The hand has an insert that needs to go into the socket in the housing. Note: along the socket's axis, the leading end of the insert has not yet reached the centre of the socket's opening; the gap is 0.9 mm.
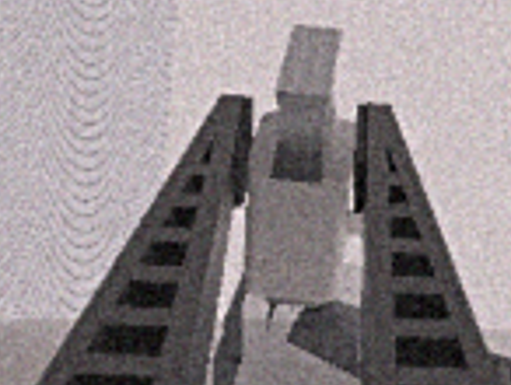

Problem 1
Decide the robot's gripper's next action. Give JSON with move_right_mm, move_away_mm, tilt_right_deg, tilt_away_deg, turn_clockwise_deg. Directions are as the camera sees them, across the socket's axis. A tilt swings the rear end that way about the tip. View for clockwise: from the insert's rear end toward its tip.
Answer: {"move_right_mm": 1.4, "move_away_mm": 0.3, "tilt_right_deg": -2, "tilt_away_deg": 9, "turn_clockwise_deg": 3}

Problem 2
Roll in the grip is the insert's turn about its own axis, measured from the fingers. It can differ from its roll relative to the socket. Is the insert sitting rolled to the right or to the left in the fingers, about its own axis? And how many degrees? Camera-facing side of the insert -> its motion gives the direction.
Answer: Unclear from this view: probably between 25.0 degrees left and 6.0 degrees right. I'd look again from closer, or from another side.

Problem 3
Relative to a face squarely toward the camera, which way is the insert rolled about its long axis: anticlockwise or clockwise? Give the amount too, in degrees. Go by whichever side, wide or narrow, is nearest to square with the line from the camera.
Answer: Can't tell exactly from this view: somewhere between 13.0 degrees clockwise and 17.0 degrees anticlockwise. A closer look or another angle would help.
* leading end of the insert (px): (293, 289)
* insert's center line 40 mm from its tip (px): (307, 94)
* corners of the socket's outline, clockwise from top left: (278, 275), (334, 280), (326, 311), (267, 305)
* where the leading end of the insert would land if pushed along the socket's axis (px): (293, 293)
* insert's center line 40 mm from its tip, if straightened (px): (299, 77)
